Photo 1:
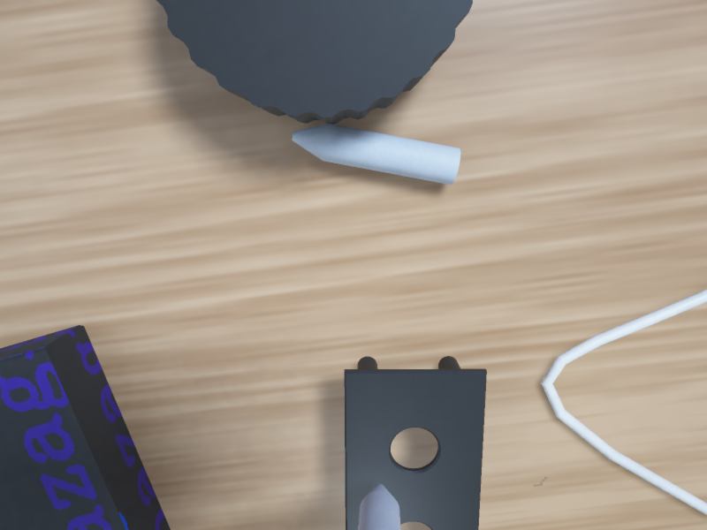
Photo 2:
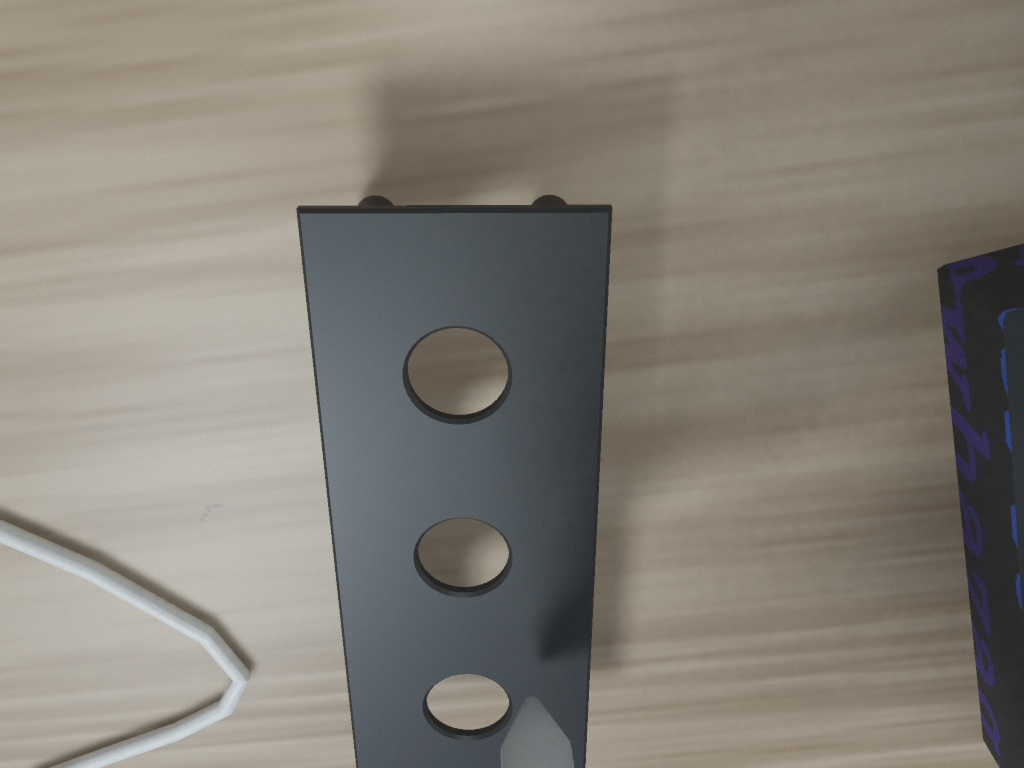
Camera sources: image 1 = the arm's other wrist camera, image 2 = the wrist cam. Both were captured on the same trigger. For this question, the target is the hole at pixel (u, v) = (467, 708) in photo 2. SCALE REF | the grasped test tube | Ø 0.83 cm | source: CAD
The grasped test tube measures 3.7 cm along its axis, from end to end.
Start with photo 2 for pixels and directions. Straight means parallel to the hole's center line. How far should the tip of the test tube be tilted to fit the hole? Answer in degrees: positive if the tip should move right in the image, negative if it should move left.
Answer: +3°

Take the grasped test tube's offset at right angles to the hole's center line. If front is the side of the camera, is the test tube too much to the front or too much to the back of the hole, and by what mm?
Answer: Too much to the front, 6.2 mm.

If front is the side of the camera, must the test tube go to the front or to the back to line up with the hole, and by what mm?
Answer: To the back, 6.2 mm.

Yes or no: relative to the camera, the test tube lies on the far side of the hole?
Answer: No

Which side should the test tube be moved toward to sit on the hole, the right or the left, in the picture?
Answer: left
